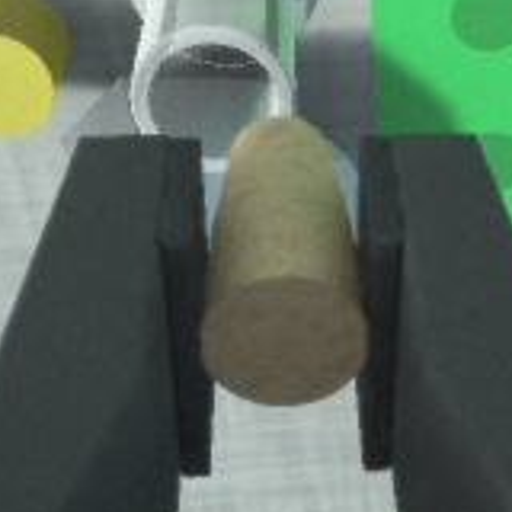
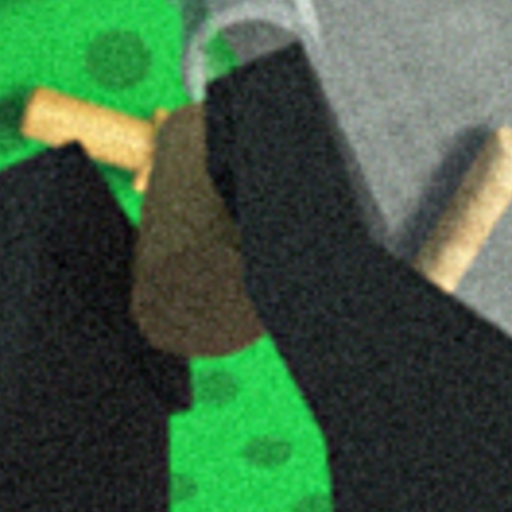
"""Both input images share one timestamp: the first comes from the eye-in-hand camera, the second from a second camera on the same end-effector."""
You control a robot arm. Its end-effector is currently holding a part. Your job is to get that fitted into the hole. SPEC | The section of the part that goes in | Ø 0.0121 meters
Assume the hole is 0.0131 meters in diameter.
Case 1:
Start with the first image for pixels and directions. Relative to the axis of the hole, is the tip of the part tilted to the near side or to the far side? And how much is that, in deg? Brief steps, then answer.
Tip at [280, 160]
20 mm back along its center line: [283, 290]
If it were straight, that would be at [282, 290]
The difference has a component of 0.0 px to the near side
At about 9.91 px/mm, that's 0.0 / 9.91 = 0.0 mm
Its back end leans asin(0.0 / 20) = 0° that way
Answer: 0°
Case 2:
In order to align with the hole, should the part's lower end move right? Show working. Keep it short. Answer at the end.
Tip at [280, 160], hole at [213, 103]
Gap along the axis ≈ 10.8 mm
Pushed straight in, it lands at [280, 105]
Its miss has a component of 66.7 px right
Scale that way ≈ 9.96 px/mm
Offset = 66.7 / 9.96 = 6.7 mm
Answer: no
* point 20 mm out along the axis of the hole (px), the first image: [204, 213]
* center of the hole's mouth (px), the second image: [253, 70]
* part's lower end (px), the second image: [200, 139]
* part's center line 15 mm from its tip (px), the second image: [202, 223]
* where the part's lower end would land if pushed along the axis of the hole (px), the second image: [199, 90]
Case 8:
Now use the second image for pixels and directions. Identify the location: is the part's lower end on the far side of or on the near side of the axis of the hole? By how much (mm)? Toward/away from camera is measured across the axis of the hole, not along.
far side, 2.1 mm
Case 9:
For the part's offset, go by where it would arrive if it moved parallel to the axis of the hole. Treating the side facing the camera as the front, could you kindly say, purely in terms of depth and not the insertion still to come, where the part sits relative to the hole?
Behind it
